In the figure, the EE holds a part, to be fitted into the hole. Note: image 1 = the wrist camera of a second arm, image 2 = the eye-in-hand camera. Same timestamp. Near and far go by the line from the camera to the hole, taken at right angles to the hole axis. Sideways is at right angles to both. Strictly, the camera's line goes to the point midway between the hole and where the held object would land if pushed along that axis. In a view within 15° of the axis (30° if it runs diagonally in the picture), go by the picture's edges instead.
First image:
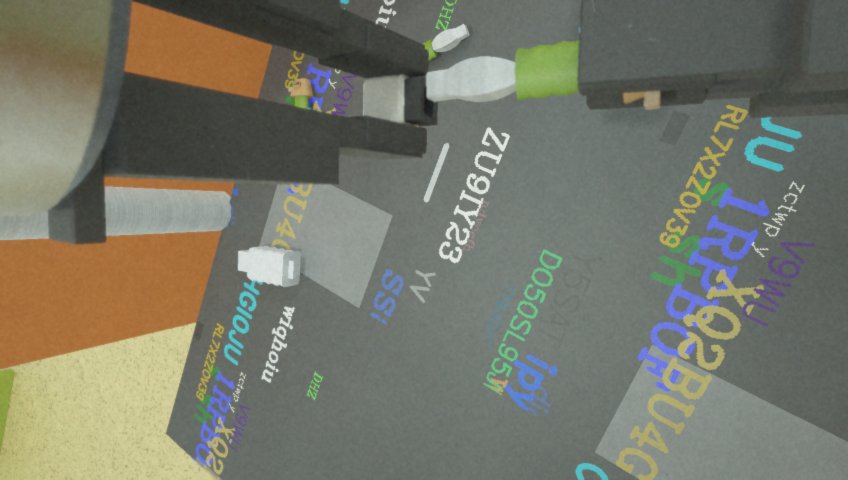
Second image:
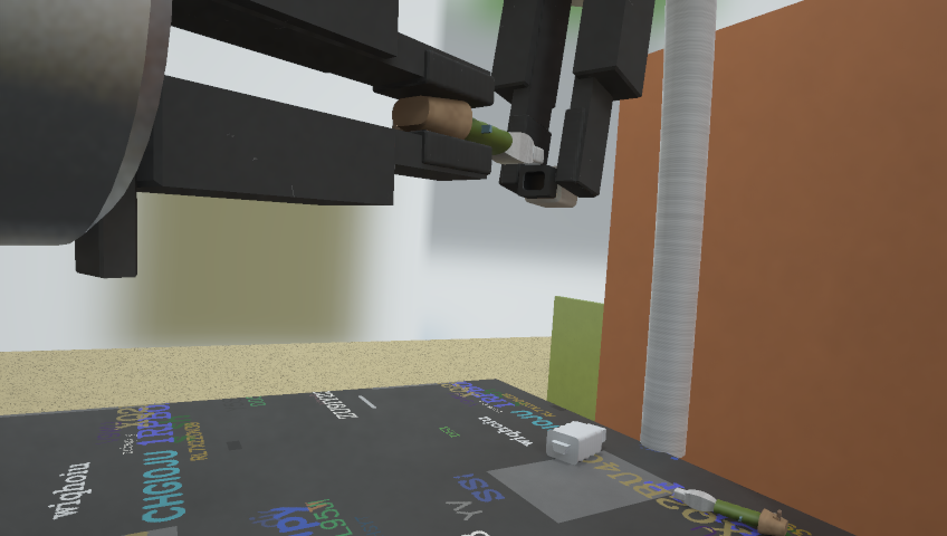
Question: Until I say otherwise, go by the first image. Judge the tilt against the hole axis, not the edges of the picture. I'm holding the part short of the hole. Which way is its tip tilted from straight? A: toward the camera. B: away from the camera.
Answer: A
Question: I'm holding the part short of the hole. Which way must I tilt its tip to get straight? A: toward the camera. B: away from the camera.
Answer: B
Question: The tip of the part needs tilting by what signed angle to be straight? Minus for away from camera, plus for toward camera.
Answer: -3°
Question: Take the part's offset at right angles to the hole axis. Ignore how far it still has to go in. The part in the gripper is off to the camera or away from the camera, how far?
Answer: To the camera, 7.7 mm.
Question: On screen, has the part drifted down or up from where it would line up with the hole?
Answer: Up
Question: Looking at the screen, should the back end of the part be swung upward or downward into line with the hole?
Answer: downward
